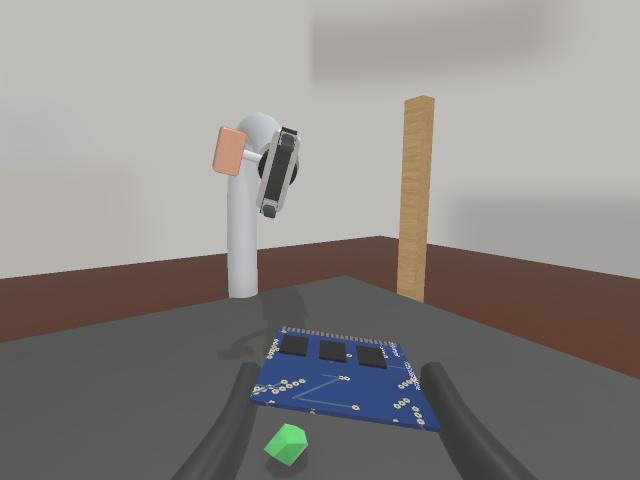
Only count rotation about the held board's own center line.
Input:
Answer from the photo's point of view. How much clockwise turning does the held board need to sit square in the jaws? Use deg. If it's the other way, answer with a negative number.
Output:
-8
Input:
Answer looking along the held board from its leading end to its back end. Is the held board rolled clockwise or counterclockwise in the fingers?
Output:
counterclockwise
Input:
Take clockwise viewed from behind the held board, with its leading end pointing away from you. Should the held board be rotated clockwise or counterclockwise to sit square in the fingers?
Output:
counterclockwise
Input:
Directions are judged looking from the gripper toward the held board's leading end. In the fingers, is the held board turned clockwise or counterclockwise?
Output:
clockwise
